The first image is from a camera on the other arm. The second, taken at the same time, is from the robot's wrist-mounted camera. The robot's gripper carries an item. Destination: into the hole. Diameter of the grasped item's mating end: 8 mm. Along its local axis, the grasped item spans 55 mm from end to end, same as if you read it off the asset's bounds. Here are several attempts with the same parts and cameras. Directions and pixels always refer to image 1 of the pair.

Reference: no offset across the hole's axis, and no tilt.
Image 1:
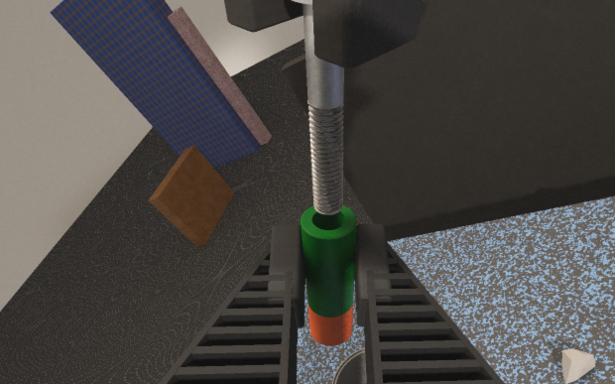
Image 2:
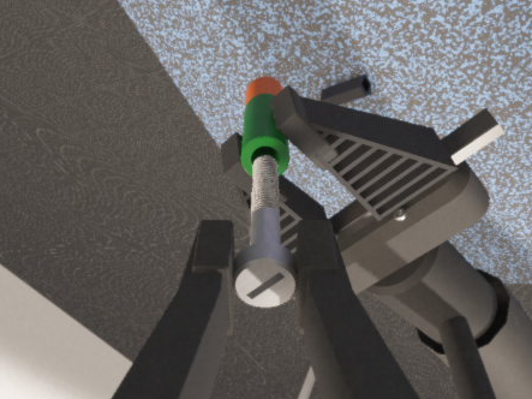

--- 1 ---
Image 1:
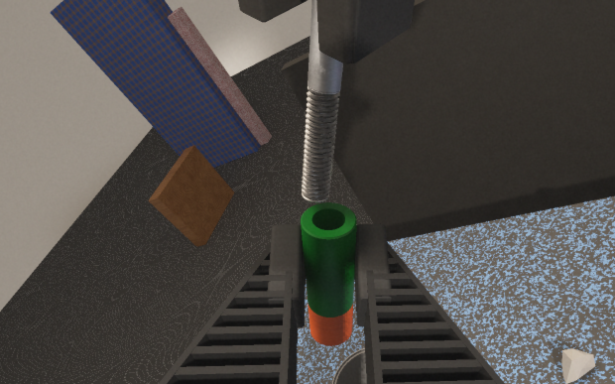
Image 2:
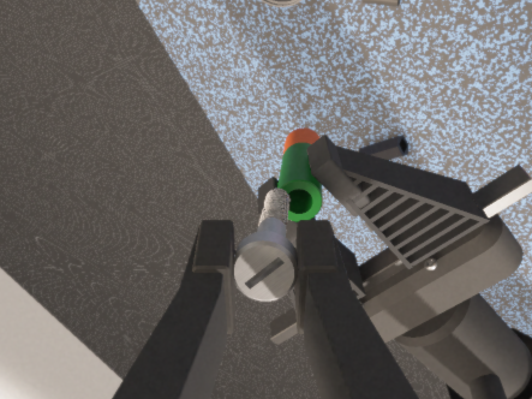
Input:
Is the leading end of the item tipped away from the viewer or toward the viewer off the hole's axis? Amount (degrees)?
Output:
toward, 6 deg
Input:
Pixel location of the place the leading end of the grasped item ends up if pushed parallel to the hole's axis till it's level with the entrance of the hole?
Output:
[315, 205]

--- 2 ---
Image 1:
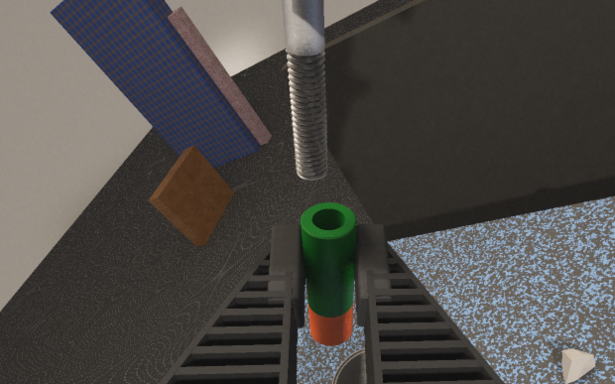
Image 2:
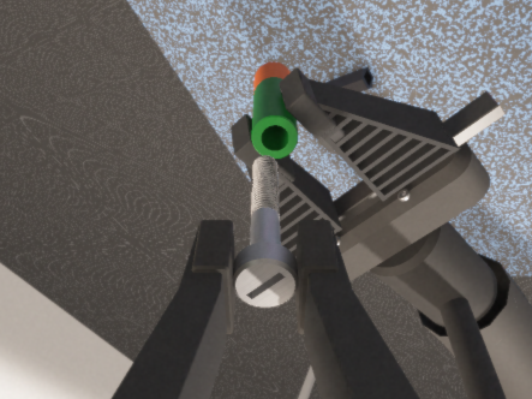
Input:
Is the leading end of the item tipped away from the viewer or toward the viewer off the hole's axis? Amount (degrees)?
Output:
0 deg
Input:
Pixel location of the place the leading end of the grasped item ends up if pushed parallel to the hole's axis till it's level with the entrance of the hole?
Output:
[314, 218]

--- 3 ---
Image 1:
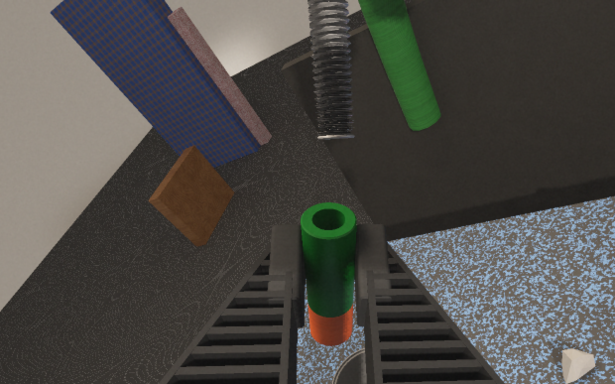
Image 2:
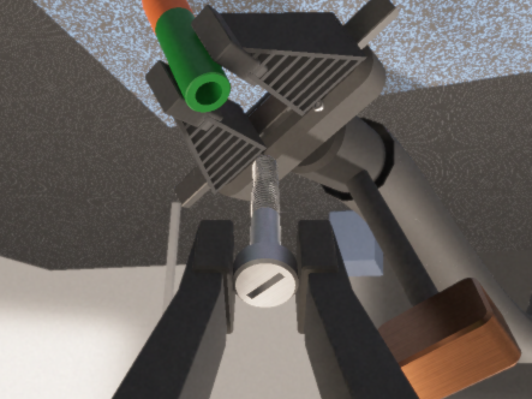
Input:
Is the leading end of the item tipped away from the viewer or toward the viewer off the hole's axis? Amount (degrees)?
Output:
toward, 30 deg
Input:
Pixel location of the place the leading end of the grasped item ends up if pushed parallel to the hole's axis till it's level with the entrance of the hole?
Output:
[336, 243]
